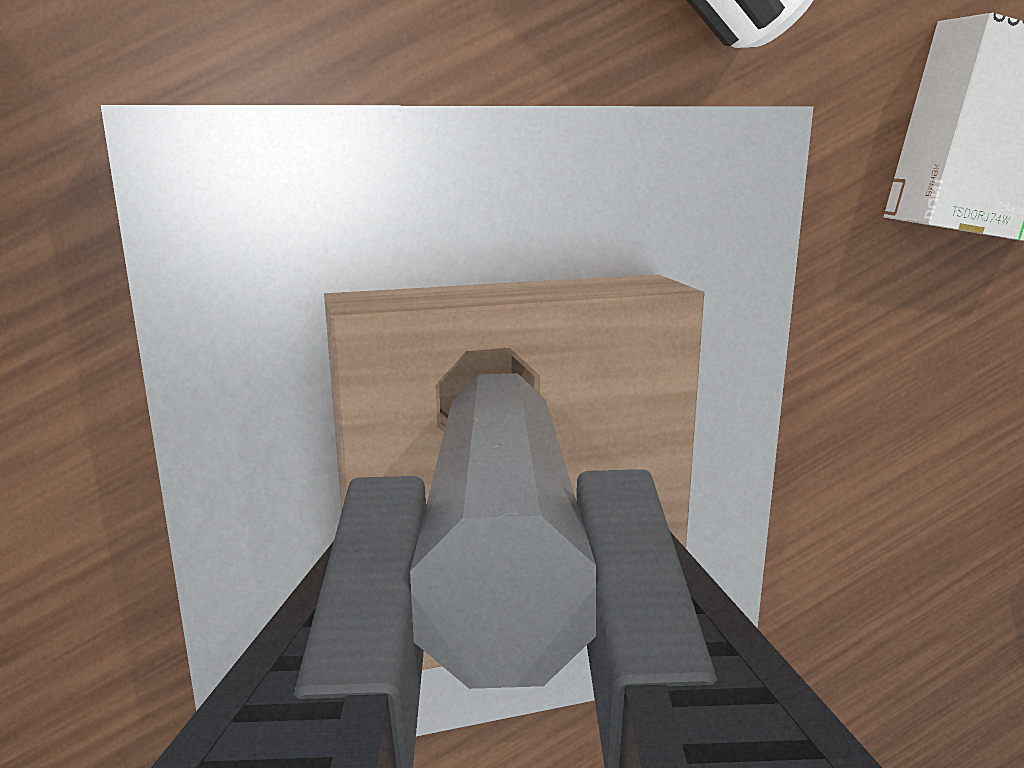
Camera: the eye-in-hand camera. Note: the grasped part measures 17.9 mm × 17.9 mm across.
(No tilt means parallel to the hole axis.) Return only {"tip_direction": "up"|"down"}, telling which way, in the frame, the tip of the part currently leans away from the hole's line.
{"tip_direction": "down"}

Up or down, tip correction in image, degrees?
Up 7°

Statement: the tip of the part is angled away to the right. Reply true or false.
true

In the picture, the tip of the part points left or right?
right

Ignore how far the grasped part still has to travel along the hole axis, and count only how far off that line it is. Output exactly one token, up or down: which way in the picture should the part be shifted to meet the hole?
up
